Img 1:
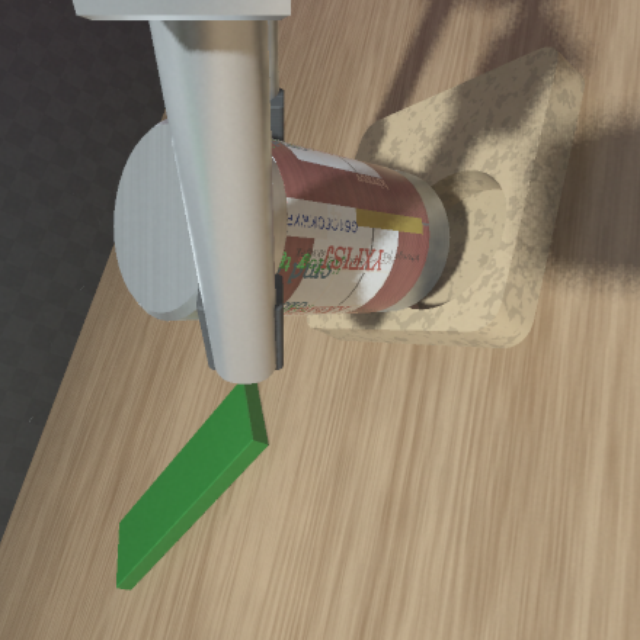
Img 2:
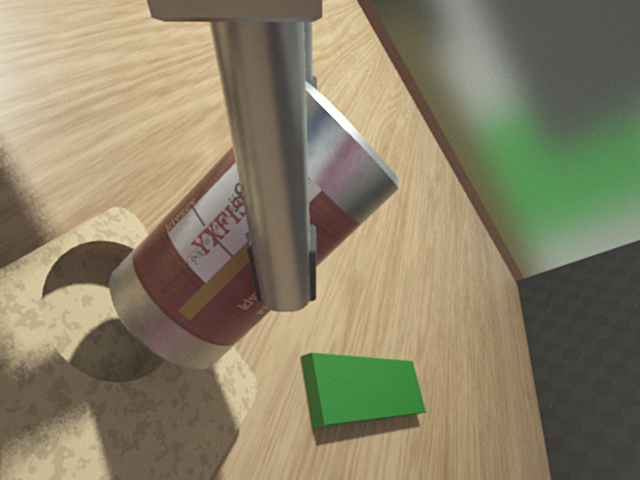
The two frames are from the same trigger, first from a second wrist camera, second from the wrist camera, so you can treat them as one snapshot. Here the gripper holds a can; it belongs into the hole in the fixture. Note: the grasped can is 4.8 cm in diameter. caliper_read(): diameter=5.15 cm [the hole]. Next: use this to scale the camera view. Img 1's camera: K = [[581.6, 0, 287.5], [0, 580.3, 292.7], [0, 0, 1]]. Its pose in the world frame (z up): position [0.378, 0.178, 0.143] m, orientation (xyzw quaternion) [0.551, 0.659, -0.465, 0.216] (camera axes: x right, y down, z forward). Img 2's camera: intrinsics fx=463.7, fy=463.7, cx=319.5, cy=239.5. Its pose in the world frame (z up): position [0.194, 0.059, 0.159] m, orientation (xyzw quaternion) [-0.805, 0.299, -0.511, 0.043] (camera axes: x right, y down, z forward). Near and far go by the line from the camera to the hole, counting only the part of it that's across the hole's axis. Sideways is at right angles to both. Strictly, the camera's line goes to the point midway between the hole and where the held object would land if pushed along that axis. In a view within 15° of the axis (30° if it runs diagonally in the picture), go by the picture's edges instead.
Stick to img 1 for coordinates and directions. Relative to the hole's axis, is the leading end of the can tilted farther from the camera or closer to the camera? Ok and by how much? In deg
22.5° farther
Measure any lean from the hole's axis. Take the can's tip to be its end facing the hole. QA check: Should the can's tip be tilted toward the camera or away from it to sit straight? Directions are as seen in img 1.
The tip should be tilted 22.5° toward the camera.
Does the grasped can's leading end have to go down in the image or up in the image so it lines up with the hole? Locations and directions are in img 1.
up
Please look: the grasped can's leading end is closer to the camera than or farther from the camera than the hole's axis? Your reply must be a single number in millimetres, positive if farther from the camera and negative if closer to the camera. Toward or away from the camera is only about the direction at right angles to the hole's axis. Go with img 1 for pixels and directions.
8.5
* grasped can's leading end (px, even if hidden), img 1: (390, 242)
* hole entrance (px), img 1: (440, 238)
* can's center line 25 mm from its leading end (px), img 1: (343, 237)
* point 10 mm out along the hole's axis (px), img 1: (420, 226)
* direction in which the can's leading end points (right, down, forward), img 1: [0.71, 0.00, 0.70]
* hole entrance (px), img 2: (117, 308)
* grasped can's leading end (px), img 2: (165, 317)
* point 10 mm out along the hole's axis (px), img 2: (135, 299)
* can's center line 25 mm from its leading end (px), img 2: (213, 270)
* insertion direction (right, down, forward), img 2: [-0.80, 0.37, 0.47]
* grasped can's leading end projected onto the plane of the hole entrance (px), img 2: (146, 326)
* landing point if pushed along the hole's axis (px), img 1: (412, 254)
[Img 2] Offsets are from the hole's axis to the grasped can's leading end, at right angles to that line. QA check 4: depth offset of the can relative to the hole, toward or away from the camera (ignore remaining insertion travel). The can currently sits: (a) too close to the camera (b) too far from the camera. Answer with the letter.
b
